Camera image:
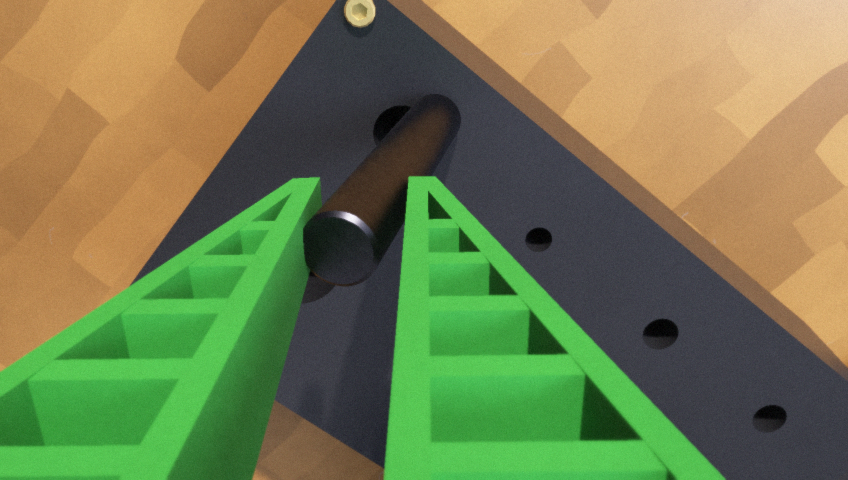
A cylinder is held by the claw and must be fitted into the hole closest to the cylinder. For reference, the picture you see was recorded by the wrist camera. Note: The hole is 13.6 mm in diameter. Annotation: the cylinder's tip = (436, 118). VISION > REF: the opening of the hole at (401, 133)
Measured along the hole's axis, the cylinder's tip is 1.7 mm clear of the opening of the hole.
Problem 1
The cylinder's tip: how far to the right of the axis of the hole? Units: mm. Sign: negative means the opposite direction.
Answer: 8.1
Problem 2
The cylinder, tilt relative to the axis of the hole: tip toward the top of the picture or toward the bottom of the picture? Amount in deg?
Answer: Up, 1°
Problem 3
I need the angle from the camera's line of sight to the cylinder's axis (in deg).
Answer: 18°
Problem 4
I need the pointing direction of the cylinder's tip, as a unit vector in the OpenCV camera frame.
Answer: [0.20, -0.40, 0.89]
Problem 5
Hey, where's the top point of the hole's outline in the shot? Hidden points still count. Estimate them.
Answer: (401, 105)
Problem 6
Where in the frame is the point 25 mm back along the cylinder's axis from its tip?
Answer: (412, 149)
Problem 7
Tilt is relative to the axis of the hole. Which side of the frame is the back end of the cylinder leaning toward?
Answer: Left
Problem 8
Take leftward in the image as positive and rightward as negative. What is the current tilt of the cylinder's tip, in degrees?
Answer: -12°
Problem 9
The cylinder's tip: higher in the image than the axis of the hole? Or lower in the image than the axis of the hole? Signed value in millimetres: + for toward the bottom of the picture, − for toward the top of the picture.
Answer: -4.1
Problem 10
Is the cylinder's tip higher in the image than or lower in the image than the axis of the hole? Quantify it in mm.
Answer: Higher, 4.1 mm
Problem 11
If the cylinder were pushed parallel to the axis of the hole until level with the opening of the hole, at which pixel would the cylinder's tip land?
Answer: (436, 116)
